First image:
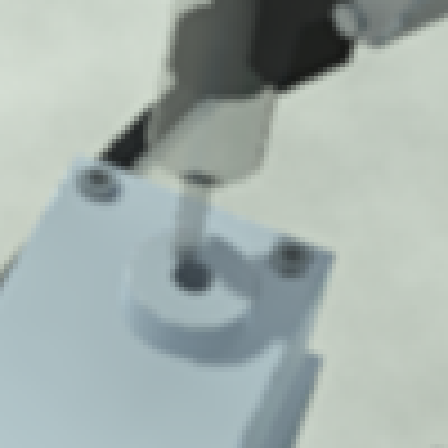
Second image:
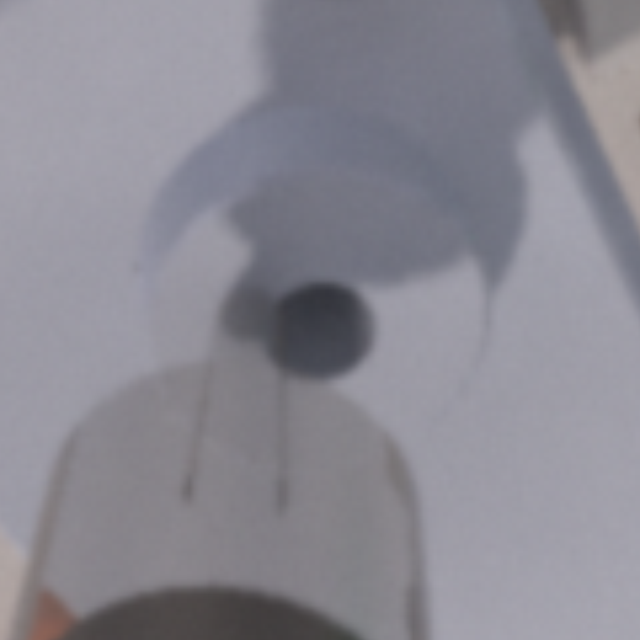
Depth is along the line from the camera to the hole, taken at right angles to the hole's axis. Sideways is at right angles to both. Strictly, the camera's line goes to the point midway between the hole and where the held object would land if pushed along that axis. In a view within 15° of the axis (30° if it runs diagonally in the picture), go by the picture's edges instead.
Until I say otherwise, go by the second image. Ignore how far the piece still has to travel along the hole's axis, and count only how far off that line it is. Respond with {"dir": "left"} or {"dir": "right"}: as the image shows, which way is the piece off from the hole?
{"dir": "left"}
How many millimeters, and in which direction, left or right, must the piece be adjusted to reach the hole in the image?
3.5 mm, right
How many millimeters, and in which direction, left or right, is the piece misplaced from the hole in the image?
3.5 mm, left
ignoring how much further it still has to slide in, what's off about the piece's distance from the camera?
it's too close
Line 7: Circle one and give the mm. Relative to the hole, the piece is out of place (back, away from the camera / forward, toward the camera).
Forward, toward the camera, 2.0 mm
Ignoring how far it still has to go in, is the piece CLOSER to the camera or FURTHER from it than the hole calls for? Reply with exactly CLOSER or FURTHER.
CLOSER
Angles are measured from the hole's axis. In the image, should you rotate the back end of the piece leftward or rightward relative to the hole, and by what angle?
Rightward, 6°
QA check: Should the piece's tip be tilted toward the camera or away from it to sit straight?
The tip should be tilted 7° toward the camera.
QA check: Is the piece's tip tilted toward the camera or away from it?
The tip is tilted 7° away from the camera.
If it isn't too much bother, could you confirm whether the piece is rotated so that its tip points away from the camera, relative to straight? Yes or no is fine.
Yes
